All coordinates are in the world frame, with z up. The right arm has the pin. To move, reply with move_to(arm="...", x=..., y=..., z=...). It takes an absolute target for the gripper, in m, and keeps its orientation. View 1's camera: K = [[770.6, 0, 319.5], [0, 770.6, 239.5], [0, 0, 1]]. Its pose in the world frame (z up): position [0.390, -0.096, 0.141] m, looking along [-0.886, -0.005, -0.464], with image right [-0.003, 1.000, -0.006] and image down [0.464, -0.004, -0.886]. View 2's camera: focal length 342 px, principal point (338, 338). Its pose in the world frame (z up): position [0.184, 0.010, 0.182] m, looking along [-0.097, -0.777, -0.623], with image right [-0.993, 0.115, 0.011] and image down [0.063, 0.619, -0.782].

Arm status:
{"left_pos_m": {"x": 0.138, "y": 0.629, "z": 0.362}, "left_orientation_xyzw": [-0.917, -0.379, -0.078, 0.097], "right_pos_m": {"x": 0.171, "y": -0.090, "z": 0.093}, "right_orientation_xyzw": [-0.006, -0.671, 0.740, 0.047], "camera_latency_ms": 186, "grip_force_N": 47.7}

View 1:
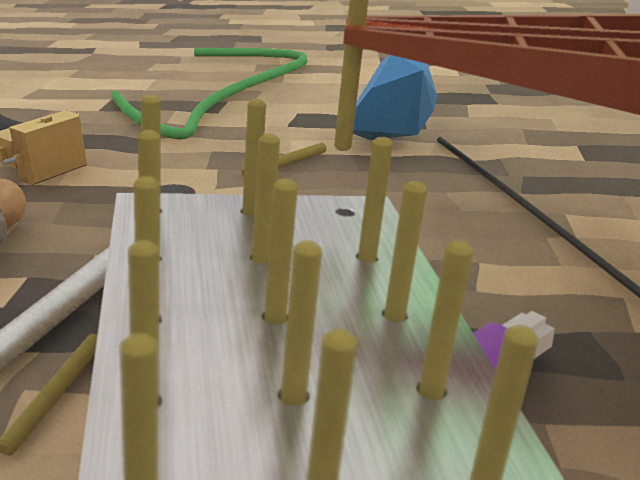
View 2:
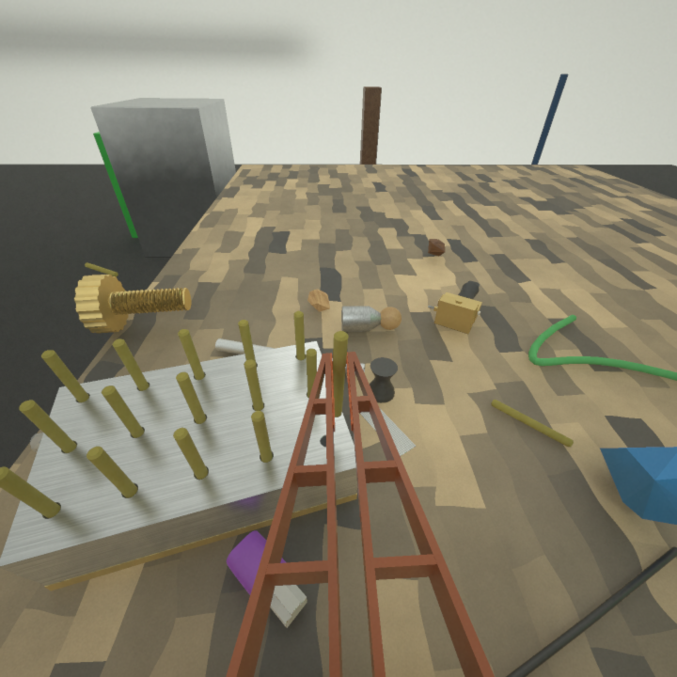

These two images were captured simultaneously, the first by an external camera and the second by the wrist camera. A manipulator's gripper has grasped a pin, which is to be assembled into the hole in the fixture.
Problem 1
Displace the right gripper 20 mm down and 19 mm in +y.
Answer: move_to(arm="right", x=0.171, y=-0.071, z=0.073)

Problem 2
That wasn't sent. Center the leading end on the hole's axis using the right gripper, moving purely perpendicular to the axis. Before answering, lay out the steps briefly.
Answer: Now at {"x": 0.171, "y": -0.090, "z": 0.093}
Move by {"x": 0.004, "y": 0.003, "z": 0.000}
x: 0.171 + 0.004 = 0.175
y: -0.090 + 0.003 = -0.087
z: 0.093 + 0.000 = 0.093
Answer: move_to(arm="right", x=0.175, y=-0.087, z=0.093)
